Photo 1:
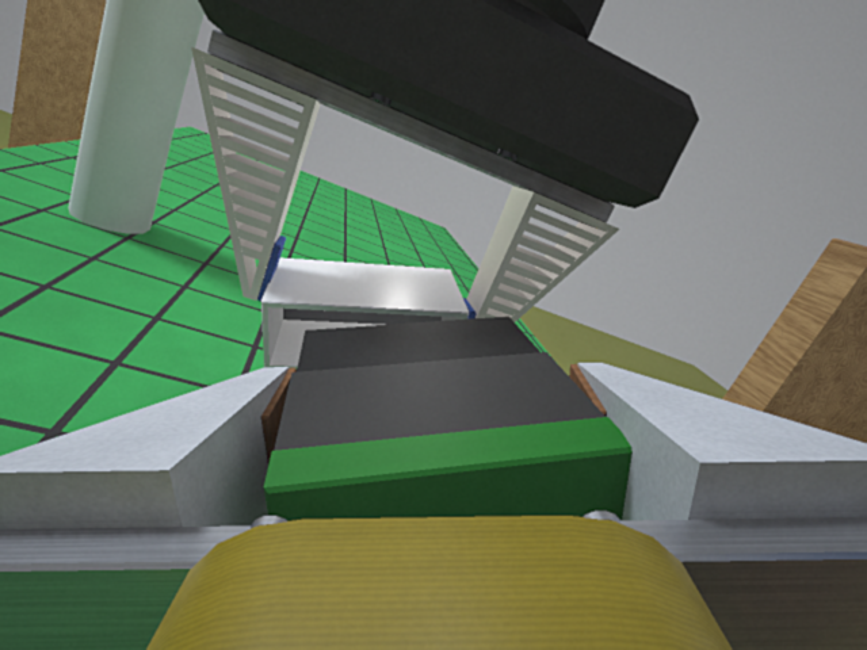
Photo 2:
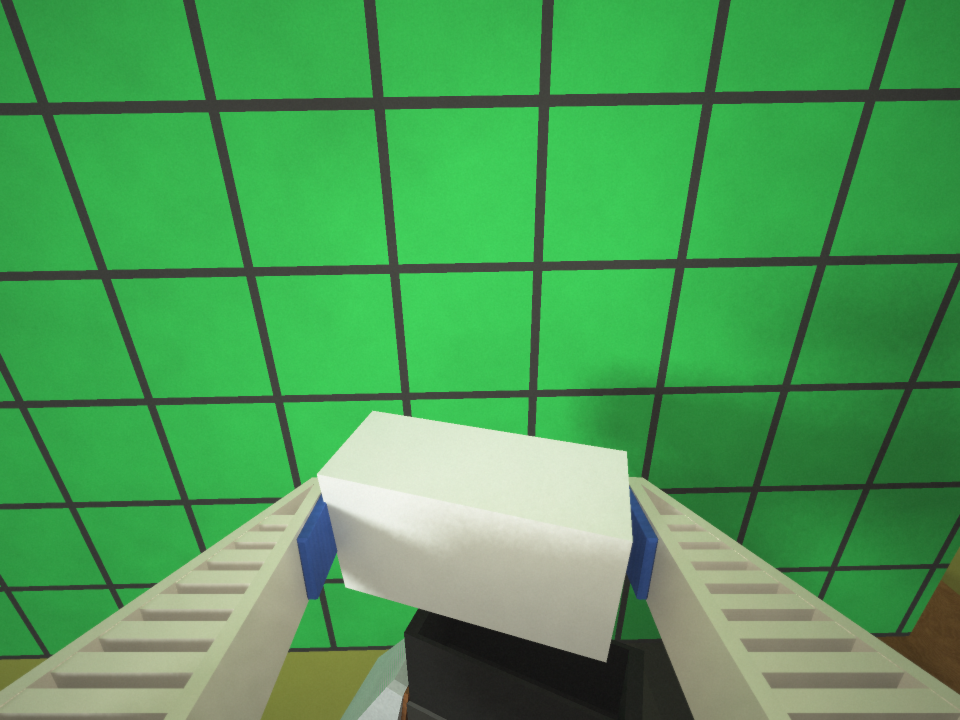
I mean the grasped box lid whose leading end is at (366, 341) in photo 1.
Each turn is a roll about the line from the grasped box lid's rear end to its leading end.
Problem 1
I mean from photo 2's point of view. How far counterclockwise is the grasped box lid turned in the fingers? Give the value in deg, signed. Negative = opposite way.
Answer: -16
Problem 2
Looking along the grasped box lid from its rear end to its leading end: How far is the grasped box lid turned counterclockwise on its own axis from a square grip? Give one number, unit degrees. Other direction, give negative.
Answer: -16
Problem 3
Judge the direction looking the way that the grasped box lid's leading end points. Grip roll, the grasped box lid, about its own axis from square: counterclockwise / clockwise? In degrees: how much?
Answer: 16° clockwise
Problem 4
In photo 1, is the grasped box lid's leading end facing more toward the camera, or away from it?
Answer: Toward
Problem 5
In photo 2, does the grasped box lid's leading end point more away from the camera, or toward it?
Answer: Away
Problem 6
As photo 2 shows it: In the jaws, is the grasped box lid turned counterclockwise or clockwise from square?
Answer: Clockwise
